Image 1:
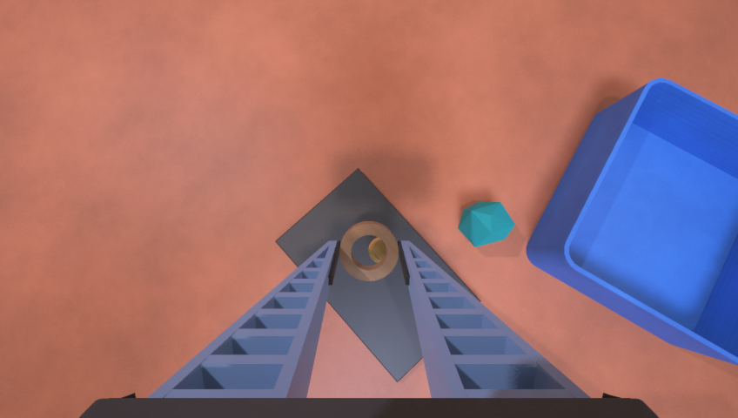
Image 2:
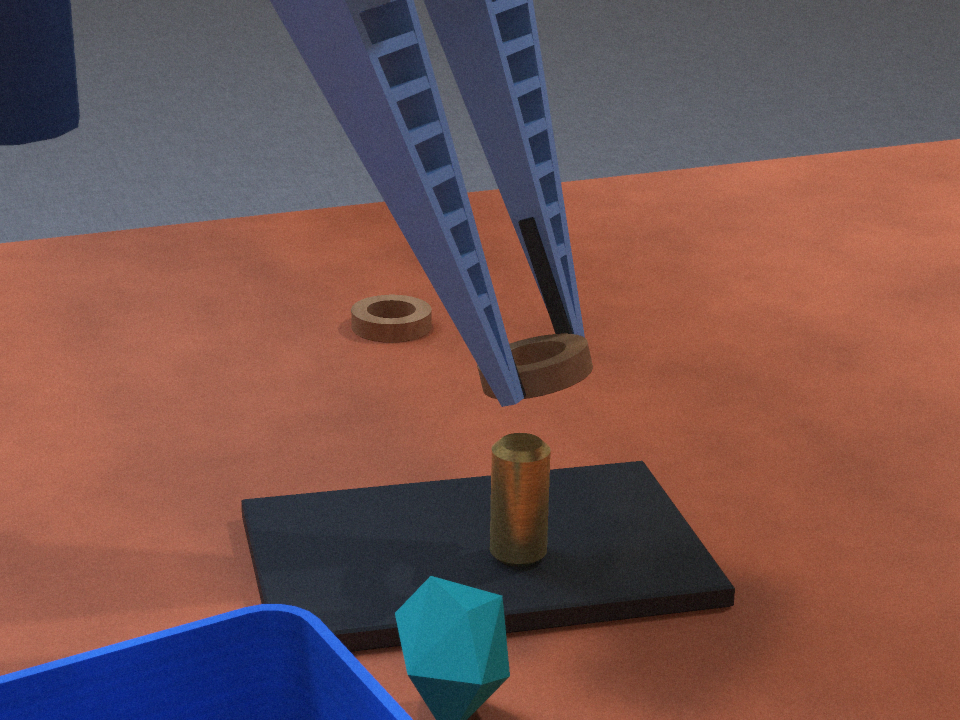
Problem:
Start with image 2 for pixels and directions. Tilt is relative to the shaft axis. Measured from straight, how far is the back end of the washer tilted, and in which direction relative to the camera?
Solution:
6.1°, away from the camera
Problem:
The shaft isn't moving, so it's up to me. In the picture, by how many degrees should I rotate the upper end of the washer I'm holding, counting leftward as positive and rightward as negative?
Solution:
-14.1°
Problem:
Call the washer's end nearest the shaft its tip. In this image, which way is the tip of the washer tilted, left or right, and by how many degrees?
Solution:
Right, 14.1 degrees
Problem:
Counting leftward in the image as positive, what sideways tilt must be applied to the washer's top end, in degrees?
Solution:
-14.1°
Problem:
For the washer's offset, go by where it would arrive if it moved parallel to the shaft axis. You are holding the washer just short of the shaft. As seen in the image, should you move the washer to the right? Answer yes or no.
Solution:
No
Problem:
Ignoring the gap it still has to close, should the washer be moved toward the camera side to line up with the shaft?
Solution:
Yes
